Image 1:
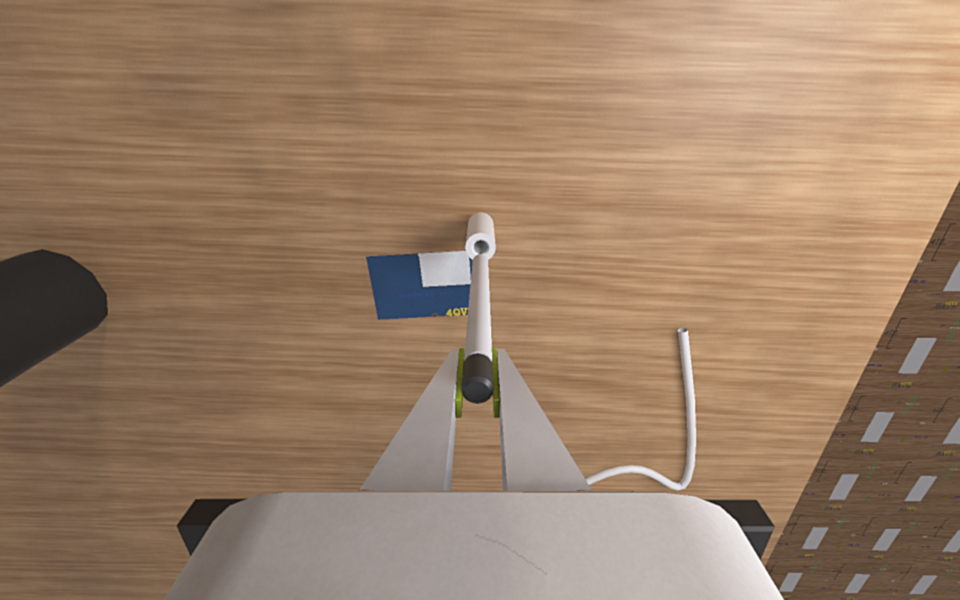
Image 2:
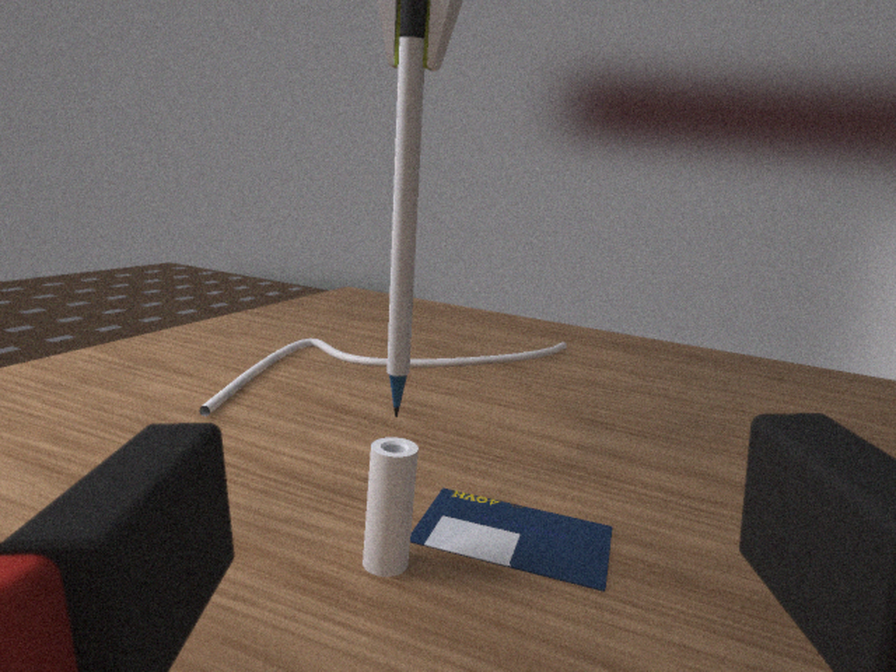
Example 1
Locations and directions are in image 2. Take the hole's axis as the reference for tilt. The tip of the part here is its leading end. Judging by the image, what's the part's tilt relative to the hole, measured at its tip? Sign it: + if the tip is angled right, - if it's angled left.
1.9°
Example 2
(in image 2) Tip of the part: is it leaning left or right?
Right.
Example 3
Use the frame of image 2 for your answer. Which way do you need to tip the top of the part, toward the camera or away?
away
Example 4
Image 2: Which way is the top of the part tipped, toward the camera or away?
toward
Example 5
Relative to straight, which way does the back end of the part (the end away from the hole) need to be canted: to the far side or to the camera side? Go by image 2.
Far side
